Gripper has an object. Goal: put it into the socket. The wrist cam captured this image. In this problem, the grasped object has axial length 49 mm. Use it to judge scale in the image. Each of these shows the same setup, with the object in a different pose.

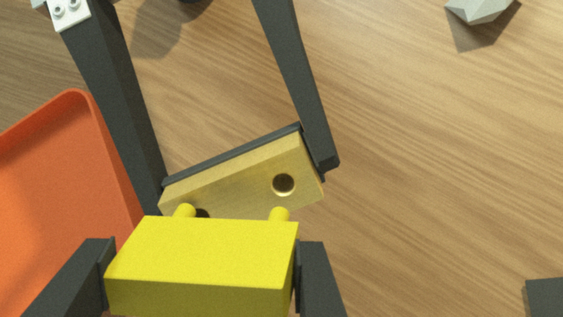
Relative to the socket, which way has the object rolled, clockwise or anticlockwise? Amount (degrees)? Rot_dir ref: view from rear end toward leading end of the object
21 degrees clockwise
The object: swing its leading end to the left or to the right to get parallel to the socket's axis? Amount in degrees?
8 degrees left
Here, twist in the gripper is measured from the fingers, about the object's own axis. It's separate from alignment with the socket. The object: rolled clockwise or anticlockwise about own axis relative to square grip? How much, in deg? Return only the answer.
4 degrees anticlockwise
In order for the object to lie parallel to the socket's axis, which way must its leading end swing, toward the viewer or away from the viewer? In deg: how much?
6 degrees away
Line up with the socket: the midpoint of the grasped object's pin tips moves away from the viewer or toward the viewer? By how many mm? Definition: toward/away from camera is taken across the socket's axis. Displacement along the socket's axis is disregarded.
2.0 mm toward
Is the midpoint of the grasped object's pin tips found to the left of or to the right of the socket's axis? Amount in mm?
2.1 mm left
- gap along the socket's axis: 5.5 mm

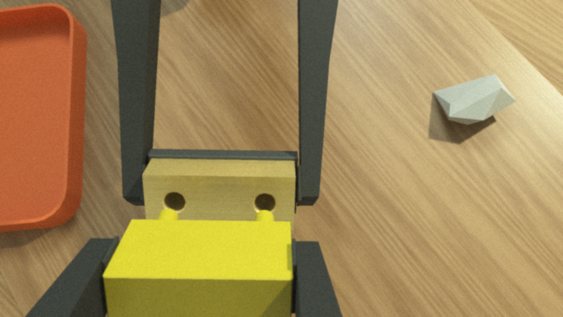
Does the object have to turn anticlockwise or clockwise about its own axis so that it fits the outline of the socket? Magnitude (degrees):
0 degrees
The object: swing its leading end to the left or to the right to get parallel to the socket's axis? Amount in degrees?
0 degrees
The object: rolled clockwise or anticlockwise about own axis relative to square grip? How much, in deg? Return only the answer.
0 degrees
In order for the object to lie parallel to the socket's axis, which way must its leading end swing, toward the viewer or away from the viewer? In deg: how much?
0 degrees
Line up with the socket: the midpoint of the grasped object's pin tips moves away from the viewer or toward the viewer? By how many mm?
0.0 mm
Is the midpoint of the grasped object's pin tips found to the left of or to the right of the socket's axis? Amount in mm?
0.0 mm
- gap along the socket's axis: 11.5 mm

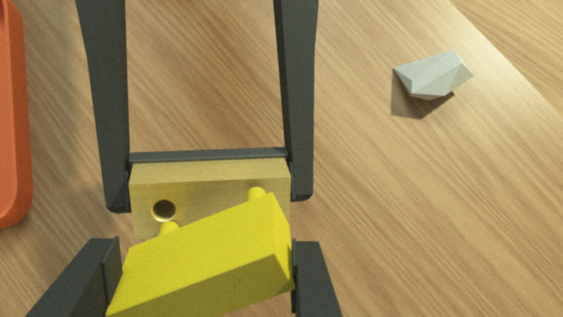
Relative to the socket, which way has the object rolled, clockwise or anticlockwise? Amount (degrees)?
25 degrees anticlockwise
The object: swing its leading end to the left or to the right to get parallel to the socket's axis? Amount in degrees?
6 degrees left
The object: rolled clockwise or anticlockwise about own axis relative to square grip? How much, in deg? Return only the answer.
24 degrees anticlockwise
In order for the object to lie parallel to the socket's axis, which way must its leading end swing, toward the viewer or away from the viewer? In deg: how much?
0 degrees
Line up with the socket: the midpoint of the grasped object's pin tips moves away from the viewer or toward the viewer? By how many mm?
0.3 mm toward
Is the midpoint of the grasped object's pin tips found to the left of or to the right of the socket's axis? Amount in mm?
0.0 mm
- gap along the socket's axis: 2.2 mm

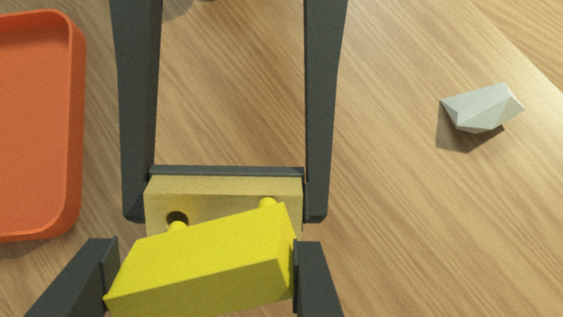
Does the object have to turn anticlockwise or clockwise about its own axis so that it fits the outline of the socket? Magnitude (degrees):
19 degrees clockwise
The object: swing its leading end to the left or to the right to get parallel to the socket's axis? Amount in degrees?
3 degrees left
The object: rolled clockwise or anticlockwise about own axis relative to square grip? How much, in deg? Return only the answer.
19 degrees anticlockwise
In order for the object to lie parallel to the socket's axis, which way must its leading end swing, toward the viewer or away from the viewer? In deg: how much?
1 degree away
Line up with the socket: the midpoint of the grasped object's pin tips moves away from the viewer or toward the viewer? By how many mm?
2.8 mm away
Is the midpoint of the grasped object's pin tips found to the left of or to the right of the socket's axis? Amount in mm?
0.8 mm left
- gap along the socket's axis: 1.3 mm

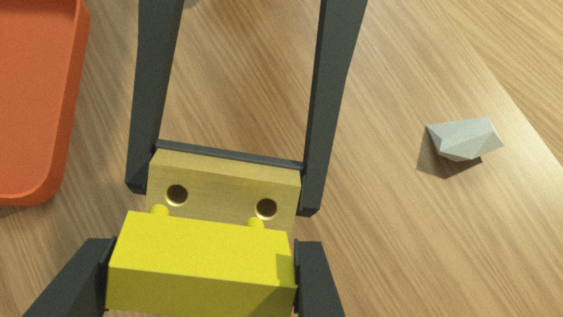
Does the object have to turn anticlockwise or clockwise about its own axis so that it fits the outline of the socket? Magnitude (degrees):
2 degrees anticlockwise
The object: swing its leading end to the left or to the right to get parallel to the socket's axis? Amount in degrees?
5 degrees right
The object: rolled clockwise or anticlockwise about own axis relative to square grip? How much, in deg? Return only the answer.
10 degrees clockwise
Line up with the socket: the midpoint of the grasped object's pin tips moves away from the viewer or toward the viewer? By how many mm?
2.3 mm toward
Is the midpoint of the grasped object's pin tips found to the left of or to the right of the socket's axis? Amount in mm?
3.9 mm left
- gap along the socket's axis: 11.6 mm

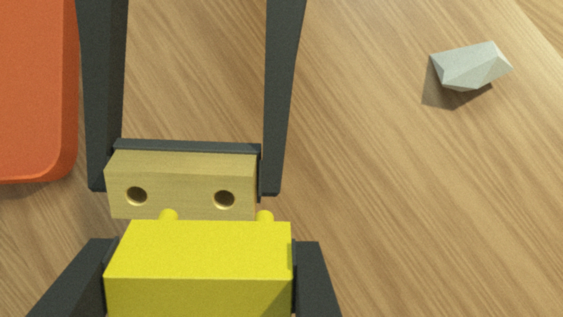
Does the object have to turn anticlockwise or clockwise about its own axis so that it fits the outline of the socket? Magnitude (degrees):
0 degrees
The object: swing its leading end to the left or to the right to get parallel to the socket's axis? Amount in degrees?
0 degrees
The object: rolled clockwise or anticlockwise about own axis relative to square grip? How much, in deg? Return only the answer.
0 degrees
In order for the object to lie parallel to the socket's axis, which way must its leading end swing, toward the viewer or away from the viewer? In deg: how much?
9 degrees toward
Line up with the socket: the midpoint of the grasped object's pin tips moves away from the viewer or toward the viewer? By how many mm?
8.0 mm away
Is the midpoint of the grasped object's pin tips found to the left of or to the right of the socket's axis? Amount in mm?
15.4 mm right
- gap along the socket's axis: 15.6 mm

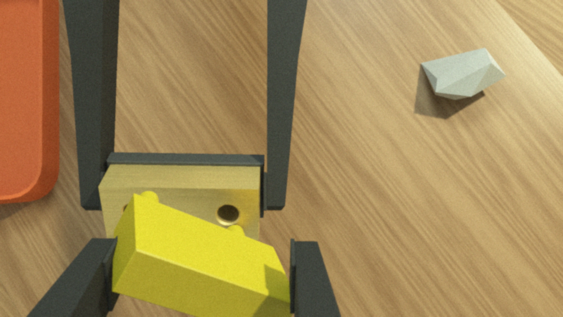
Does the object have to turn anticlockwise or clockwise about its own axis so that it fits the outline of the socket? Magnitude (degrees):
31 degrees anticlockwise
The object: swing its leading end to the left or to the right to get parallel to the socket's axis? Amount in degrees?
13 degrees right
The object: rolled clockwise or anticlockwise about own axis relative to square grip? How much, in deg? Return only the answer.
30 degrees clockwise
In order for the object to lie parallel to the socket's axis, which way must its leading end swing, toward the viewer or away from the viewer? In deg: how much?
9 degrees toward
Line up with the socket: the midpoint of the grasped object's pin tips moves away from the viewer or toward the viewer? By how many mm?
3.0 mm away
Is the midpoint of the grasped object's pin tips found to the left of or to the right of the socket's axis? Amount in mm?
4.3 mm right
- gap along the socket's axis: 3.9 mm

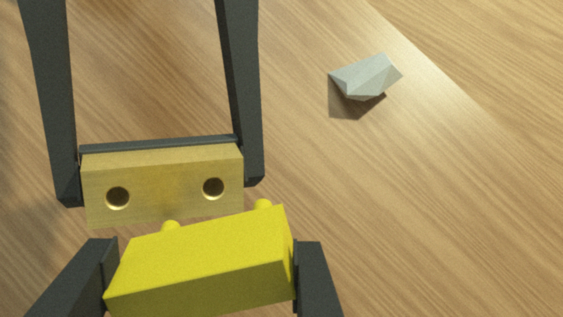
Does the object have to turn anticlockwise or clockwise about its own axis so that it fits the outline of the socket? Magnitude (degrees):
15 degrees clockwise
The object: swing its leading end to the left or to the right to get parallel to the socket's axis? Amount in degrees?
15 degrees left
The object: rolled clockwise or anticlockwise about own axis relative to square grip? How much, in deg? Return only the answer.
15 degrees anticlockwise
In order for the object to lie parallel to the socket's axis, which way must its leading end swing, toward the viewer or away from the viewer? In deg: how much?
3 degrees toward
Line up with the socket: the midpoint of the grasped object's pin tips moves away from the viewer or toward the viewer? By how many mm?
10.4 mm toward
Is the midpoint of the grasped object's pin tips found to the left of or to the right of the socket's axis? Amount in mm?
15.1 mm right
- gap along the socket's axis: 9.9 mm
